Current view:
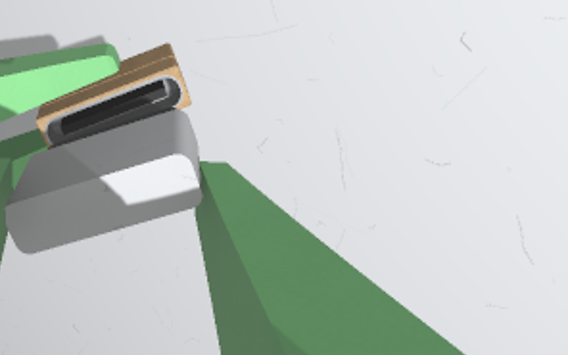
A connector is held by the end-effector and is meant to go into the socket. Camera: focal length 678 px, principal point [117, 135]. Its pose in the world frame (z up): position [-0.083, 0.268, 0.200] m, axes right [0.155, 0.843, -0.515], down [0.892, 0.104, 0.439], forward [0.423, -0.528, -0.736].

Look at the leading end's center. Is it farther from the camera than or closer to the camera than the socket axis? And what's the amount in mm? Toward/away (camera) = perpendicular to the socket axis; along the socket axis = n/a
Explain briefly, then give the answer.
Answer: Leading end at [115, 140], socket at [113, 113]
Gap along the axis ≈ 11.6 mm
Pushed straight in, it lands at [114, 122]
Its miss has a component of 9.8 px farther from the camera
Scale that way ≈ 3.82 px/mm
Offset = 9.8 / 3.82 = 2.6 mm
Answer: 2.6 mm farther
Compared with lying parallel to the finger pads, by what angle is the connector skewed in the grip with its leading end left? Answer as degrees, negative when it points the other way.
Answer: -5
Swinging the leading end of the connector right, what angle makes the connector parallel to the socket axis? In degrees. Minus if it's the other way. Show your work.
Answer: Leading end at [115, 140]
30 mm back along its center line: [102, 198]
If it were straight, that would be at [116, 200]
The difference has a component of 13.9 px left
At about 5.28 px/mm, that's 13.9 / 5.28 = 2.6 mm
Its back end leans asin(2.6 / 30) = 5° that way, so its leading end points right
Answer: -5
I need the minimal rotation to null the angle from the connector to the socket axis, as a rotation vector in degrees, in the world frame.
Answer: [-5, 1, -1]
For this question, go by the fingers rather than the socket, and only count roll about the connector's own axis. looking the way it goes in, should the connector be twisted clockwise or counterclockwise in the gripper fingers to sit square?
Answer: clockwise
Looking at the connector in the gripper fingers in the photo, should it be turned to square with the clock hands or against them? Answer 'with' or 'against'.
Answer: with
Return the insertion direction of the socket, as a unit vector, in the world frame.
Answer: [0.06, -0.54, -0.84]
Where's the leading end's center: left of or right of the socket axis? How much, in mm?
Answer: 0.4 mm right
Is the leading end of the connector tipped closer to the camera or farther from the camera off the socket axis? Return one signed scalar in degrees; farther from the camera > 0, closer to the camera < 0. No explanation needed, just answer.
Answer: 1
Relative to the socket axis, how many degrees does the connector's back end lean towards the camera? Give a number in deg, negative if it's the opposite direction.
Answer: 1
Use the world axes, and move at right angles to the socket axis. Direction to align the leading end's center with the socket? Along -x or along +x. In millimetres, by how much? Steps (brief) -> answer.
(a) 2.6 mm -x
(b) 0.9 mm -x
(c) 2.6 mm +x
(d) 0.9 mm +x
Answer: Move right ≈ -0.4 mm, along [0.15, 0.84, -0.52]
Move farther from the camera ≈ -2.6 mm, along [0.99, -0.09, 0.13]
x: -0.4 × 0.15 + -2.6 × 0.99 = -2.6 mm
Answer: a
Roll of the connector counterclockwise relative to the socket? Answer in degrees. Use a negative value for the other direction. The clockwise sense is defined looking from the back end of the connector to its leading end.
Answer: -2
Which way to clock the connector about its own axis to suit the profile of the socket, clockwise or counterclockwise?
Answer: counterclockwise
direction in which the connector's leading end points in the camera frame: [0.08, -0.36, 0.93]
